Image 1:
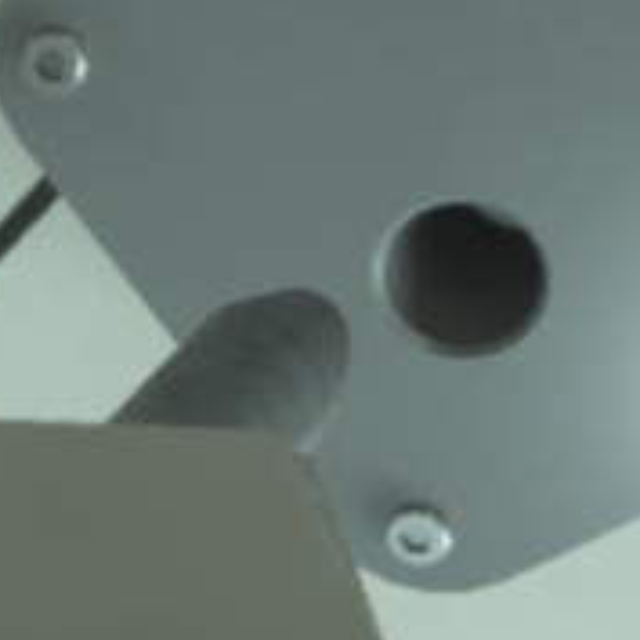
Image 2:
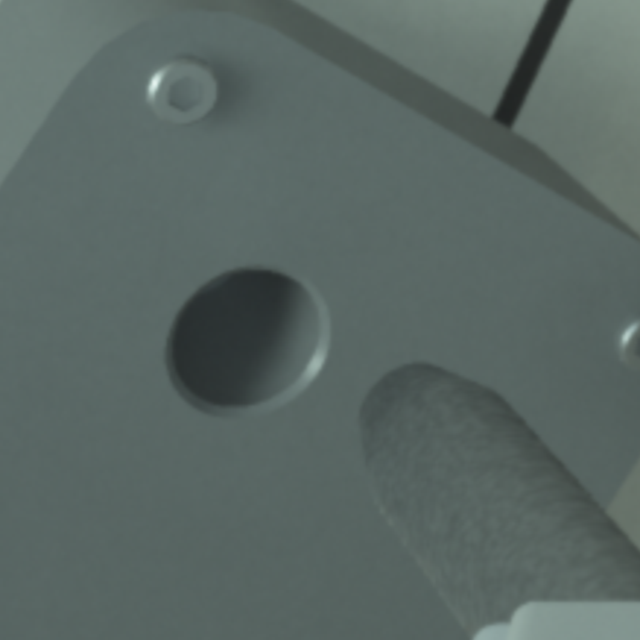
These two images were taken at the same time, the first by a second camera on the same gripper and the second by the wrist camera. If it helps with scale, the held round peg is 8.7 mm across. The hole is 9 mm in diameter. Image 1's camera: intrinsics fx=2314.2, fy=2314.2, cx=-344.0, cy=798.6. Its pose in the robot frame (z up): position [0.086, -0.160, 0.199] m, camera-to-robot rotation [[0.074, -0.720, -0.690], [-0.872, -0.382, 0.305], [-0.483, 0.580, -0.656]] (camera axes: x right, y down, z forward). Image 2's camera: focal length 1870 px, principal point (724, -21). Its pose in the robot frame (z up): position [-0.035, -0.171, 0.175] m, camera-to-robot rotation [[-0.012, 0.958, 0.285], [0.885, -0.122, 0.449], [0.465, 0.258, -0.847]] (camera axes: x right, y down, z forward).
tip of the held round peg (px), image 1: (298, 338)
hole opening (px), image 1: (459, 279)
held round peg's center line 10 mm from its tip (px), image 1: (231, 413)
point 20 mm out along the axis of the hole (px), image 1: (360, 446)
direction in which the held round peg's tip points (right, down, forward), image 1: [0.53, -0.52, 0.67]
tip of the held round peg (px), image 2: (407, 410)
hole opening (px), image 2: (249, 342)
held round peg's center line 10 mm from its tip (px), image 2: (481, 502)
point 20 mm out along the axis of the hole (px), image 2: (347, 507)
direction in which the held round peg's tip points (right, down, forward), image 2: [-0.52, -0.29, 0.80]
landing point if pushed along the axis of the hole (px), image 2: (345, 322)
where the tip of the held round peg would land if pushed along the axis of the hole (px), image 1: (359, 247)
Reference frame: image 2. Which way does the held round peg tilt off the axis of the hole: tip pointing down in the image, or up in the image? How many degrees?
3° up
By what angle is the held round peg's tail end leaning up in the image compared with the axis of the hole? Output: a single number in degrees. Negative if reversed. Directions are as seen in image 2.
-3
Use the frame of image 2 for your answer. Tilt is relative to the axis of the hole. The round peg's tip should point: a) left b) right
b
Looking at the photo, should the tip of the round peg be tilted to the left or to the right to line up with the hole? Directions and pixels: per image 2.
To the right.
